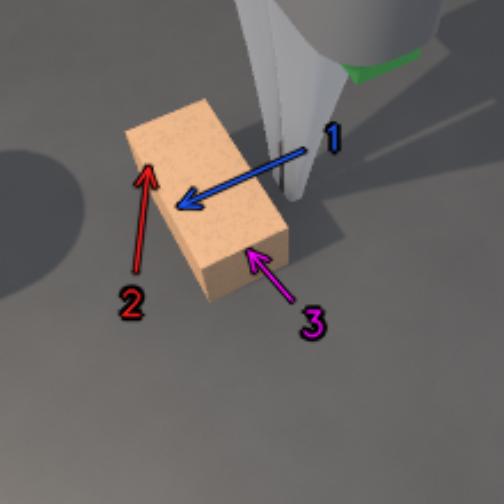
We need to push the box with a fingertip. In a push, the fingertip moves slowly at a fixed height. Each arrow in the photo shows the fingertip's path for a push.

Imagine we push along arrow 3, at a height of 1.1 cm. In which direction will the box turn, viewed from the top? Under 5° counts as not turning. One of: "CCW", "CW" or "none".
none
